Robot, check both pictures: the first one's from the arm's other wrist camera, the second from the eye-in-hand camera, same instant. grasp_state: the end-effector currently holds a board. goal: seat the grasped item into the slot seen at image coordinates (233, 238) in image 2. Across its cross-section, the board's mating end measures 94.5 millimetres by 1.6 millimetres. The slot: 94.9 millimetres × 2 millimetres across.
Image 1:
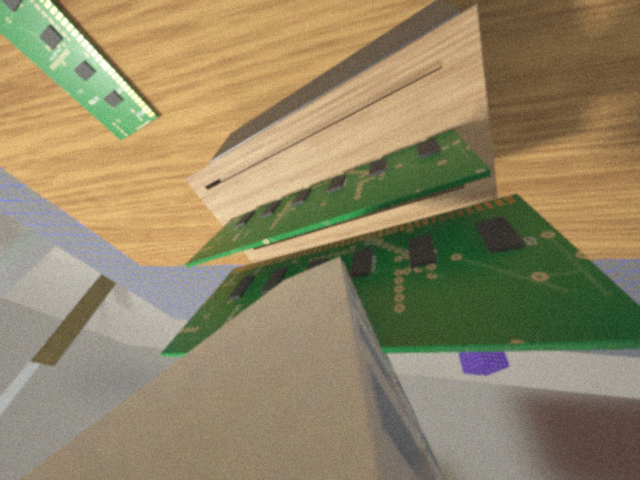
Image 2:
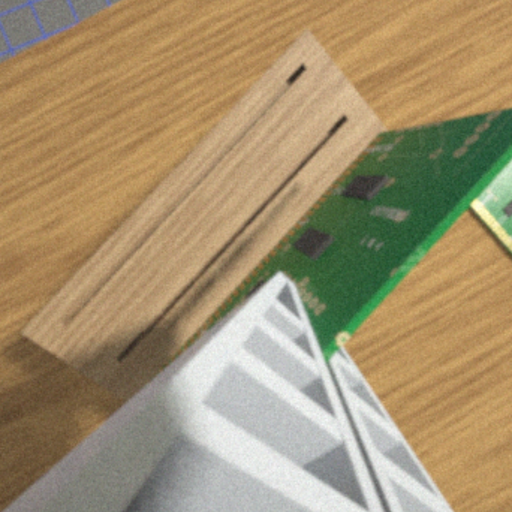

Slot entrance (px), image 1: x=335, y=224
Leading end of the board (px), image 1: x=335, y=243
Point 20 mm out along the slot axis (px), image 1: x=325, y=254
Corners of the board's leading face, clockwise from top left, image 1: x=238, y=266, x=503, y=196, x=504, y=202, x=240, y=269
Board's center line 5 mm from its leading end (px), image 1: x=332, y=252
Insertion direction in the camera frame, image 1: [0.23, -0.60, 0.77]
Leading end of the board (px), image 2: x=240, y=287
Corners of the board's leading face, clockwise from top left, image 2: x=371, y=140, x=375, y=145, x=107, y=435, x=101, y=432
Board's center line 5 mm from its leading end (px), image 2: x=244, y=295
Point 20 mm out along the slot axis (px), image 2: x=244, y=250
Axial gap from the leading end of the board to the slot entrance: 22 mm
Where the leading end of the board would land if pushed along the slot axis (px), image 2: x=228, y=266
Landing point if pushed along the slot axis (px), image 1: x=345, y=210
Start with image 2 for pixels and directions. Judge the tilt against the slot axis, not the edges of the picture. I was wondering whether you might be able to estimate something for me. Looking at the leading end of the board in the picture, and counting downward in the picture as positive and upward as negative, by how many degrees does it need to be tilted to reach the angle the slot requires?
+2.4°
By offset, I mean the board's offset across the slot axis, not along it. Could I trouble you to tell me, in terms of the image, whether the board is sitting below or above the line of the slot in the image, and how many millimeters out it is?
Below, 8 mm
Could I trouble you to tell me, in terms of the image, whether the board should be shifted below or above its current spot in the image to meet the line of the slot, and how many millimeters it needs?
Above, 8 mm
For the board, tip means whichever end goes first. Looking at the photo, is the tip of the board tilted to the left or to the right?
To the left.
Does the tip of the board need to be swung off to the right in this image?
Yes.
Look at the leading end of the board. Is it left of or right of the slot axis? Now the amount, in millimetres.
Left, 1 mm
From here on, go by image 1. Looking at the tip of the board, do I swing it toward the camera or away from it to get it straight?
Toward
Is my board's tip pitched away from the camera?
Yes.
